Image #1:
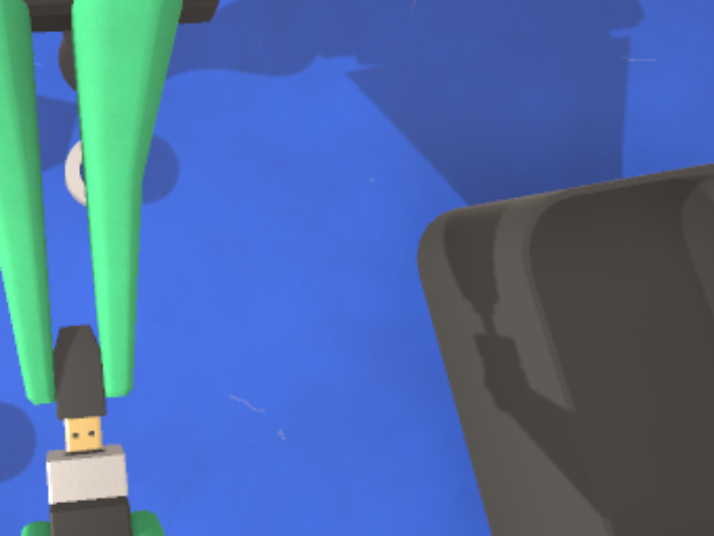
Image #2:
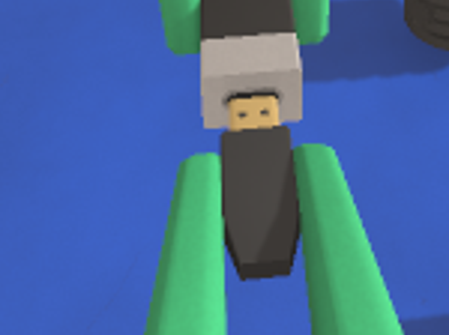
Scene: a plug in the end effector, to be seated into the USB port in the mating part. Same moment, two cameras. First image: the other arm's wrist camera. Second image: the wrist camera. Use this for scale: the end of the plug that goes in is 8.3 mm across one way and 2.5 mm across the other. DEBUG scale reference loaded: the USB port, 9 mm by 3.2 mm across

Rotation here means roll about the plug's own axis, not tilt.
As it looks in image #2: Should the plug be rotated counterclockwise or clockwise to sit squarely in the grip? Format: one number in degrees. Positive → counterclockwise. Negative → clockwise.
0
